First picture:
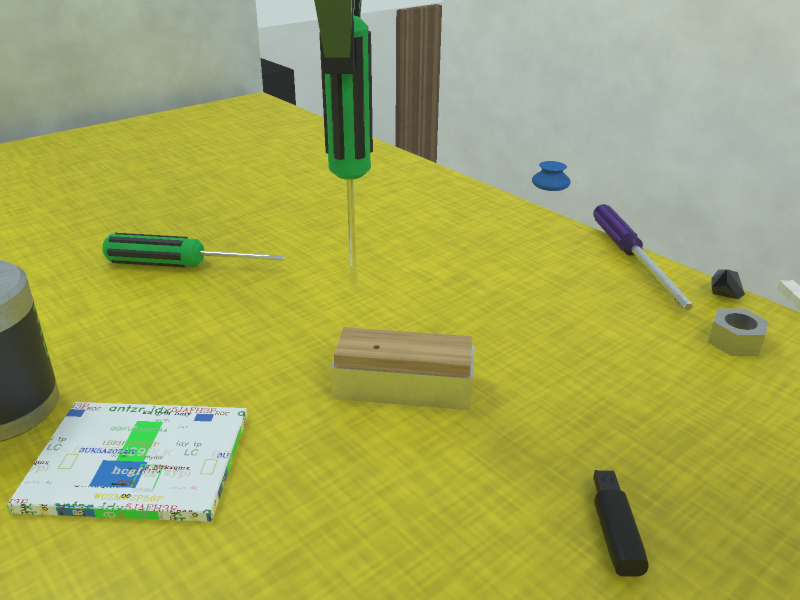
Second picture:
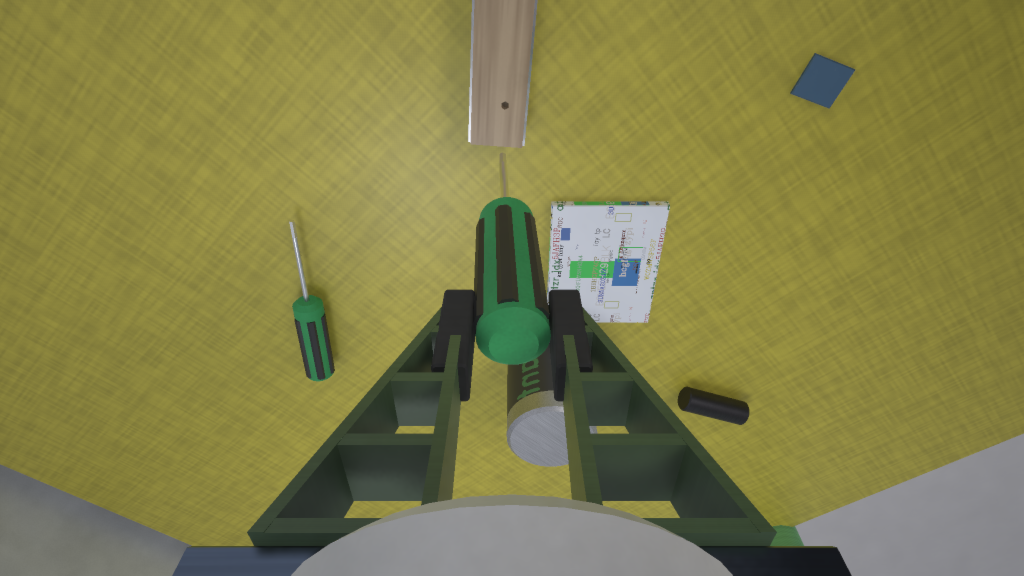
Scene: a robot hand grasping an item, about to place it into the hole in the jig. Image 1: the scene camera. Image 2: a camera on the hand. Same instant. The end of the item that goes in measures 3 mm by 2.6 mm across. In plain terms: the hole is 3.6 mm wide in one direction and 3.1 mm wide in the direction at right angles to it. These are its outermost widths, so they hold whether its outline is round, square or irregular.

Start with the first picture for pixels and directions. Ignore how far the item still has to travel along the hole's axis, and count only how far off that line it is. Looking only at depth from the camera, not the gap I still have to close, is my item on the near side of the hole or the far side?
It's on the far side.
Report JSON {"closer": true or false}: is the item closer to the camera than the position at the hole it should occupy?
{"closer": false}
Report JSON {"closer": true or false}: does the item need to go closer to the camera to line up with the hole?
{"closer": true}
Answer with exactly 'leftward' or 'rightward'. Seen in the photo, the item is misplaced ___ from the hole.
leftward
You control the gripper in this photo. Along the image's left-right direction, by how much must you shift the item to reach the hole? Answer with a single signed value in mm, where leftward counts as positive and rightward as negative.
-10.1 mm
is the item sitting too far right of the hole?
no
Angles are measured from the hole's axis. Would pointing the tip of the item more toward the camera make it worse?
No
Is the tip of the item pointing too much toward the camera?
No
